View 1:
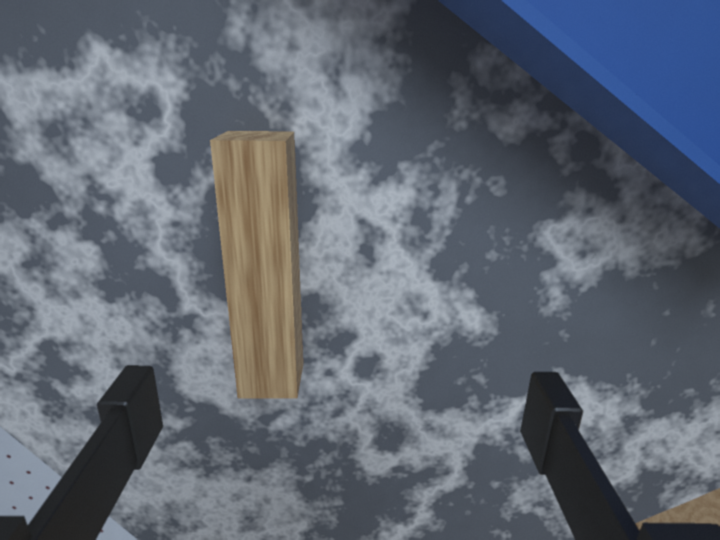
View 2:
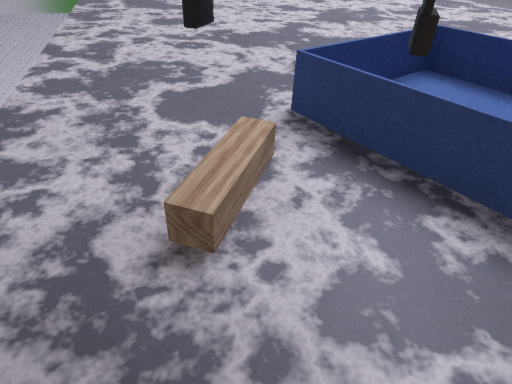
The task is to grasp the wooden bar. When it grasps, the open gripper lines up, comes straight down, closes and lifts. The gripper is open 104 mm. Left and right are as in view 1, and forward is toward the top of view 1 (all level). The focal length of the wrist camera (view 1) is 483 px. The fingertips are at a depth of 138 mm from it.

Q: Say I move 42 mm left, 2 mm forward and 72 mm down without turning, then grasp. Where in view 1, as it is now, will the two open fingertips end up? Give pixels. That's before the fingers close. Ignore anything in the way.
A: (121, 283) and (370, 288)

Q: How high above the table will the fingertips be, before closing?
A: 34 mm

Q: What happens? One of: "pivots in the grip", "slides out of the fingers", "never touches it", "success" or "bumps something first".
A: never touches it

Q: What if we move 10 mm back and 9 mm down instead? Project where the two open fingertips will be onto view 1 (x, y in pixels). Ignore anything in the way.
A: (176, 405) and (510, 410)

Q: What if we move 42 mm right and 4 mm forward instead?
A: (306, 386) and (673, 391)

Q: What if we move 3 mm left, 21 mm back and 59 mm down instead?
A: (214, 347) and (466, 351)

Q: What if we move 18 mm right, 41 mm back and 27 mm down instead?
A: (253, 442) and (534, 446)

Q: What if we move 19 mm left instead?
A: (92, 397) and (459, 402)

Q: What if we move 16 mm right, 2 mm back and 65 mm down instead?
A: (259, 299) and (512, 304)

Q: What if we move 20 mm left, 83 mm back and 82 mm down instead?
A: (206, 428) and (411, 431)

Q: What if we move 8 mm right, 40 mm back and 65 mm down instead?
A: (248, 378) and (484, 381)
